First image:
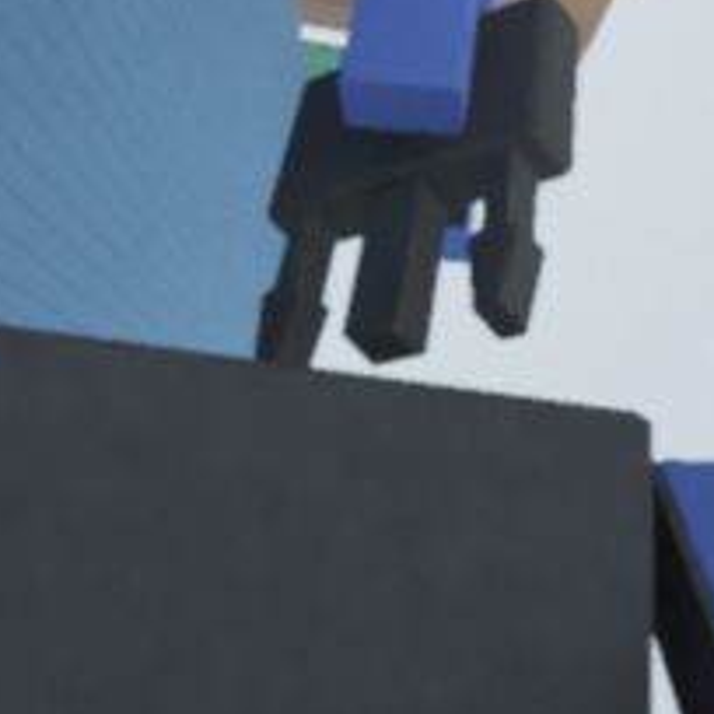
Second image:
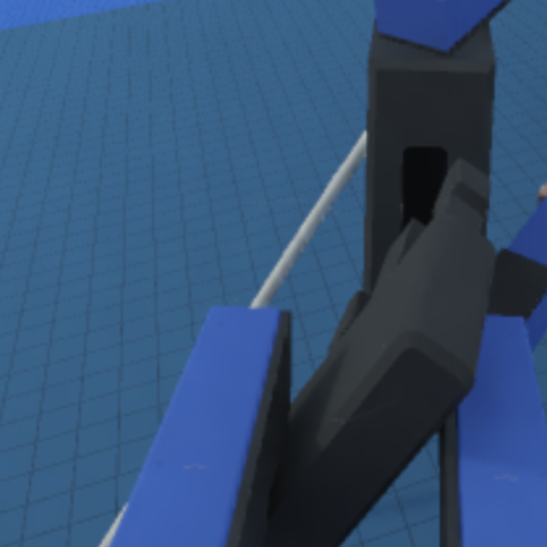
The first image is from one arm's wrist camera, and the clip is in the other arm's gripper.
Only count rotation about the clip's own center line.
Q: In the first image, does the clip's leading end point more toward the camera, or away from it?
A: toward
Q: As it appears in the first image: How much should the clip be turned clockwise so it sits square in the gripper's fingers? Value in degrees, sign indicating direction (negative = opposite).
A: 31
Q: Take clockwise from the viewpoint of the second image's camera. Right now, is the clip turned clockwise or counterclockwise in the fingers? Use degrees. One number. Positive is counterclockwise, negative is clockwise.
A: -31
